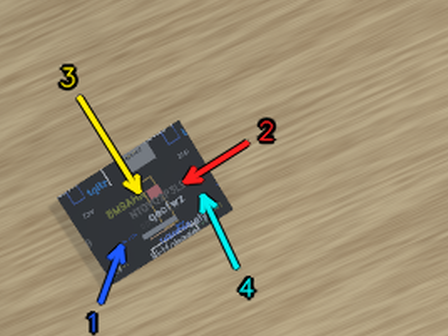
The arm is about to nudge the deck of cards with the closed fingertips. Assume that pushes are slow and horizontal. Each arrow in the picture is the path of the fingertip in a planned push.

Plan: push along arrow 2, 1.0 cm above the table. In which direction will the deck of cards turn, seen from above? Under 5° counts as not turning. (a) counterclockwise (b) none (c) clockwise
b
